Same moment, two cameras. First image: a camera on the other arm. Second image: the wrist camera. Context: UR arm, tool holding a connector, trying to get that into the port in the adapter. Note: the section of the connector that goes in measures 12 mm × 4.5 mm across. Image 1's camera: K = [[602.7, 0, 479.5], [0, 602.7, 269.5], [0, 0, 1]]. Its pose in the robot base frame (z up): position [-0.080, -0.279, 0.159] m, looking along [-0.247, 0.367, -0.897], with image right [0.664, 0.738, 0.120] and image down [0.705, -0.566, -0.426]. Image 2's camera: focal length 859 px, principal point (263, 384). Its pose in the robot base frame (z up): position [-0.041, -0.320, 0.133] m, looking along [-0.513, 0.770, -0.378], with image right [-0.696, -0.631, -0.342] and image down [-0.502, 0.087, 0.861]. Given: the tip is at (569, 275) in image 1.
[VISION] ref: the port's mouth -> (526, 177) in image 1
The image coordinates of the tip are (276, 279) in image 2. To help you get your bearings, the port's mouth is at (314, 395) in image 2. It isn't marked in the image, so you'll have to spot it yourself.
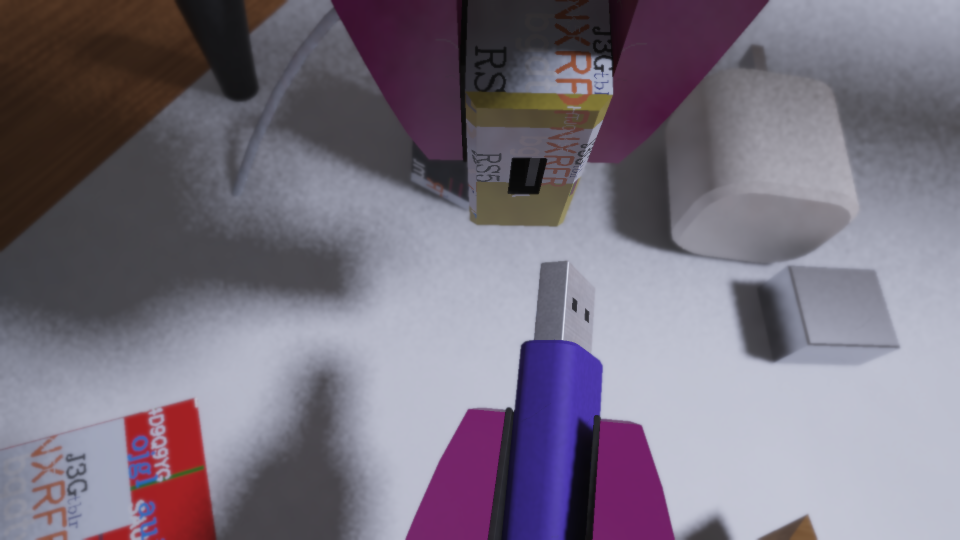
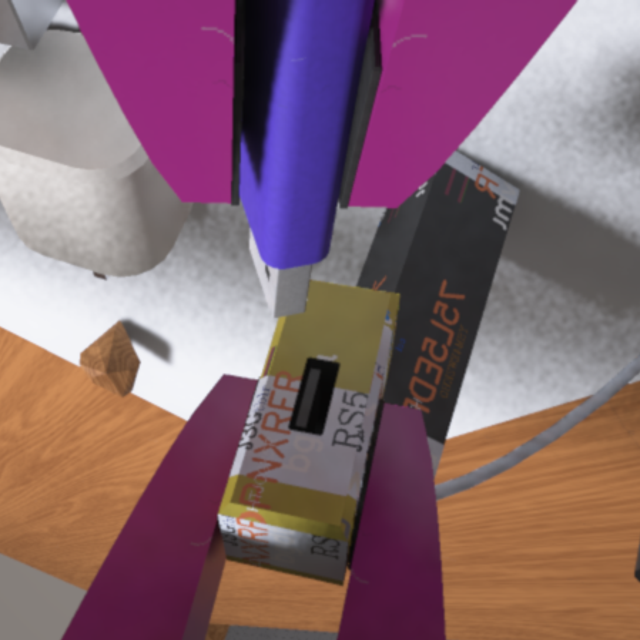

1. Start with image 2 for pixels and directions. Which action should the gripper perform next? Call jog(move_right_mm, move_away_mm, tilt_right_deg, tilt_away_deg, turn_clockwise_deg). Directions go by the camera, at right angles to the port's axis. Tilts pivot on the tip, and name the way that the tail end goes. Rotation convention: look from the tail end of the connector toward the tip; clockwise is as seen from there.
jog(4.9, -10.5, -5, 5, 29)

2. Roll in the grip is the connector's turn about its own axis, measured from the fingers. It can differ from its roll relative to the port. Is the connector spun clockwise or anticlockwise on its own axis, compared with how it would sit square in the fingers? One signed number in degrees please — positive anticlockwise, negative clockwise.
15

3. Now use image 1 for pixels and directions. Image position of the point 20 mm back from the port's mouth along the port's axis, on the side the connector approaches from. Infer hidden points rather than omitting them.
(526, 314)

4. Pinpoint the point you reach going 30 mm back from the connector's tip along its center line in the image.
(553, 482)

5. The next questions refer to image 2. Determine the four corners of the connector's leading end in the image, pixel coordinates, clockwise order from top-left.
(248, 247), (280, 241), (305, 313), (272, 319)

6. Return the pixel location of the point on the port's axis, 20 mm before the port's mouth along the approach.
(316, 300)

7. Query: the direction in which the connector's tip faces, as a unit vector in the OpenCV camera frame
[-0.04, 0.49, 0.87]

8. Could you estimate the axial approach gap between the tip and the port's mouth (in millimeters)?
11.9 mm

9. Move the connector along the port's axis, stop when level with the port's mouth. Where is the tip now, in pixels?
(278, 334)

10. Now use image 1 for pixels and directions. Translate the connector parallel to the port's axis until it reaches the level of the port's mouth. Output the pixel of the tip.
(567, 202)
